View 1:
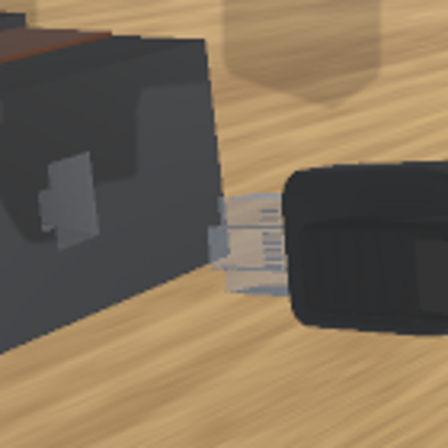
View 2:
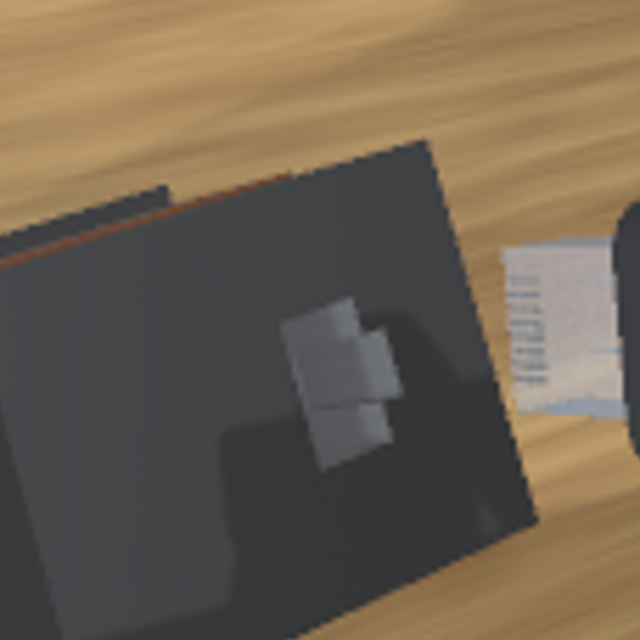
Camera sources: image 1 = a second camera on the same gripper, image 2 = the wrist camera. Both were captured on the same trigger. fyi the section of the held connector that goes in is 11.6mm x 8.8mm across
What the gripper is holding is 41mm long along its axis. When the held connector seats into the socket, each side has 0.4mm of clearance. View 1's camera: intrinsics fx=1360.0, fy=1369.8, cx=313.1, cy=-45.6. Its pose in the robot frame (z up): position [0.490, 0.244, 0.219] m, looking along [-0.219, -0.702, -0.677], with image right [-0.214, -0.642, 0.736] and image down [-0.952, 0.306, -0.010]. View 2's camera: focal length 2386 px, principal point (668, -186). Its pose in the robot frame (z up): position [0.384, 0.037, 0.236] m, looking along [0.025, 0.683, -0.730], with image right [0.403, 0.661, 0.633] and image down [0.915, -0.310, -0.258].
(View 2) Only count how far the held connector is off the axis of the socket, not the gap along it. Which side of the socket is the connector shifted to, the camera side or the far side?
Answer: The camera side, 2 mm.
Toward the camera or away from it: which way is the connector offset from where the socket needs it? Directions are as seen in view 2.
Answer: Toward
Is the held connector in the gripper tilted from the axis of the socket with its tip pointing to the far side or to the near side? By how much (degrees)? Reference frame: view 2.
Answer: near side, 3 deg
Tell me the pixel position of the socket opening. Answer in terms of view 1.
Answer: (73, 200)
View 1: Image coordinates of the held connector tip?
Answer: (241, 242)
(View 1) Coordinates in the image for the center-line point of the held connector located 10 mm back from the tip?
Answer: (294, 243)
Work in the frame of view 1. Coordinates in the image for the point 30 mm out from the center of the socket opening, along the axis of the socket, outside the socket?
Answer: (218, 226)
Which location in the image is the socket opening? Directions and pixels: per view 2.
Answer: (336, 383)
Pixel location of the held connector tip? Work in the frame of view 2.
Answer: (541, 323)
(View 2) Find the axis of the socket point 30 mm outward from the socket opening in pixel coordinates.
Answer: (552, 348)
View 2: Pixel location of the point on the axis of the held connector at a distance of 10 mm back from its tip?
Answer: (634, 325)
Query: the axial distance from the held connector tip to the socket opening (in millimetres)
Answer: 32 mm
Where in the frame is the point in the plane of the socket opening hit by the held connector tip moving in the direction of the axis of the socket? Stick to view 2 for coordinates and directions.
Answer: (311, 362)
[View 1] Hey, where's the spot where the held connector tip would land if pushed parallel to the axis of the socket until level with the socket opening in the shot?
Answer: (85, 212)
